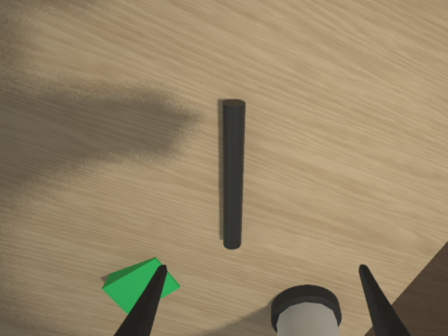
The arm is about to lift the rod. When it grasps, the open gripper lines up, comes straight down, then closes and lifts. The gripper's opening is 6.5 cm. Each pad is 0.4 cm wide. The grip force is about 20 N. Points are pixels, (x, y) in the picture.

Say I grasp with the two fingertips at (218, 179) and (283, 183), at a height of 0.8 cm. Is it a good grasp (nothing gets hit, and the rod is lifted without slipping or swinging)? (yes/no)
yes
